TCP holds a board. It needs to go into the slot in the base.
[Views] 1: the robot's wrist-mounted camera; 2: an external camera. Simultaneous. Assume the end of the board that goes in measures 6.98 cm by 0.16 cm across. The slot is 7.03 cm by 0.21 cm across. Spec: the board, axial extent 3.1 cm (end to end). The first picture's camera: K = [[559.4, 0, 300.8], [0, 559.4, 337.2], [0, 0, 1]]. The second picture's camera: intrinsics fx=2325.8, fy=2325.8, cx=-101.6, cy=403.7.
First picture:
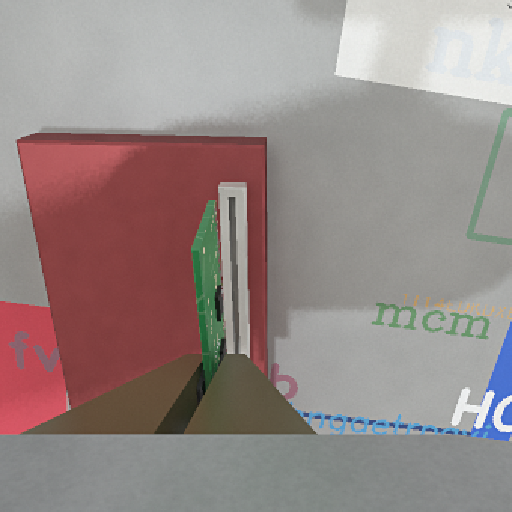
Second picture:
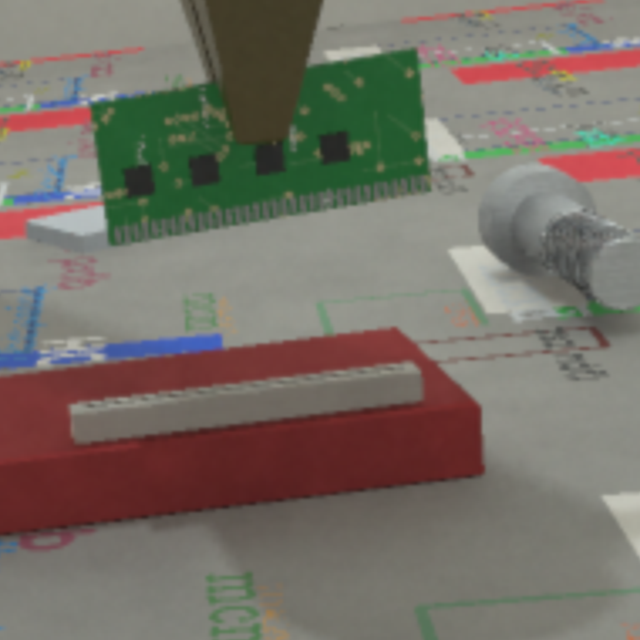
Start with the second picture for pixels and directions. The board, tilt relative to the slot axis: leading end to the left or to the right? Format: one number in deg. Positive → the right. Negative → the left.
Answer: 2
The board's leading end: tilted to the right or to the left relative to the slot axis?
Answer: Right
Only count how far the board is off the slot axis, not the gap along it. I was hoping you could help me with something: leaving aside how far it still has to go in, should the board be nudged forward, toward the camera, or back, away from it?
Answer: forward
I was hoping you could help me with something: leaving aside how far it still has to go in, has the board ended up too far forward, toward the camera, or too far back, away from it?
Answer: back
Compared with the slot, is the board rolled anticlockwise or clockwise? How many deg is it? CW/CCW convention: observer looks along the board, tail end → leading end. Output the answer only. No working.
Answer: Anticlockwise, 1°
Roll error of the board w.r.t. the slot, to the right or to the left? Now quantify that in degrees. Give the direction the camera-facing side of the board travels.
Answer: Right, 1°
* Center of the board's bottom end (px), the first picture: (222, 332)
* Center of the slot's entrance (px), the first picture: (235, 305)
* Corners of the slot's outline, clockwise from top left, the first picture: (228, 200), (235, 200), (241, 393), (235, 393)
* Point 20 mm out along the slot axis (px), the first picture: (229, 333)
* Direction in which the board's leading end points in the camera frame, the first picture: [-0.04, -0.50, 0.86]
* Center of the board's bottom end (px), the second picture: (270, 218)
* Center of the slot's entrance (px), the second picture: (243, 386)
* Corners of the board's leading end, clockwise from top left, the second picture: (115, 244), (423, 191), (425, 193), (116, 246)
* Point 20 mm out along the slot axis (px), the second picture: (236, 297)
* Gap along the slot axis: 36.2 mm
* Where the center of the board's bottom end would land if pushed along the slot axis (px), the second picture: (283, 382)
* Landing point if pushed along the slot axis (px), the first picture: (234, 280)
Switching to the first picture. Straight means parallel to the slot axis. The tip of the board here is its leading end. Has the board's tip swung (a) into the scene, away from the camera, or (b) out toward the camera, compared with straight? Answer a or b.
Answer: b
